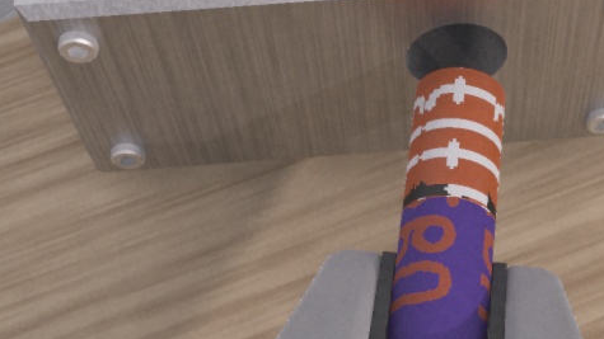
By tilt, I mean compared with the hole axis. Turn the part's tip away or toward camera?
toward
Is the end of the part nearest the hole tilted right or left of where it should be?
right
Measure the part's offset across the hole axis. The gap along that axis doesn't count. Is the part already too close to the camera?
No
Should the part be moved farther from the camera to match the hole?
No
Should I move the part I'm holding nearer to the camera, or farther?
I should move it nearer.
